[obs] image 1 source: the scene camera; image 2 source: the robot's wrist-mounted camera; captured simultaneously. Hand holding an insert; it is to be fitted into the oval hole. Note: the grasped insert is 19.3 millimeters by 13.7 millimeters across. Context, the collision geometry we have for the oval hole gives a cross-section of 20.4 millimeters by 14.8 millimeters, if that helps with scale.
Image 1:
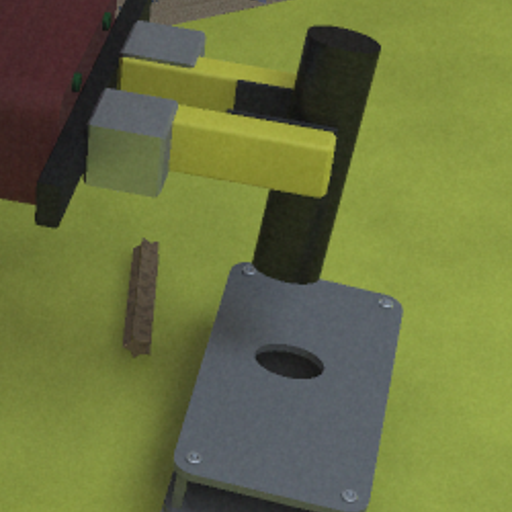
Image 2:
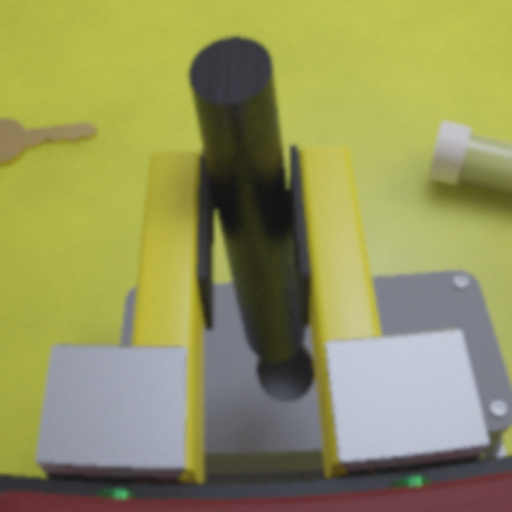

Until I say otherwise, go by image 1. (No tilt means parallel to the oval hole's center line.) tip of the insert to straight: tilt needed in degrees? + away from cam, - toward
+6°
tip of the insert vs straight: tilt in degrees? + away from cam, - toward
-6°
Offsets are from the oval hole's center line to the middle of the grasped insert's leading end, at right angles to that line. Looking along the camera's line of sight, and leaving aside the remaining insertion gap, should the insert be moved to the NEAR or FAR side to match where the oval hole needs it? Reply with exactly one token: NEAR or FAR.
NEAR
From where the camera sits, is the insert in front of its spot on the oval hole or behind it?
behind
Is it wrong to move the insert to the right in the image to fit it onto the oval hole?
No
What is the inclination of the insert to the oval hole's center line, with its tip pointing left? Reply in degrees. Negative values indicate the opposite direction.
1
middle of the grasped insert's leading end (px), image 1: [285, 269]
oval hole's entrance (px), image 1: [289, 361]
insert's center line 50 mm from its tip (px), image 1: [327, 105]
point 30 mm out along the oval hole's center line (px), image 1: [309, 277]
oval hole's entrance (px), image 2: [285, 368]
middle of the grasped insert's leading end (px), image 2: [275, 326]
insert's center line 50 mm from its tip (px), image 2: [244, 155]
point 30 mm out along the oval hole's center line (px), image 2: [286, 298]
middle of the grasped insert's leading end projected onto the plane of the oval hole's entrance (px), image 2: [275, 391]
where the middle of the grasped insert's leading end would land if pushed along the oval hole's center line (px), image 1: [267, 349]
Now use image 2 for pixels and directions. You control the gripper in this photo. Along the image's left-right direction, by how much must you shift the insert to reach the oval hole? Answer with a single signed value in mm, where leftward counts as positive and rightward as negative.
-2.4 mm
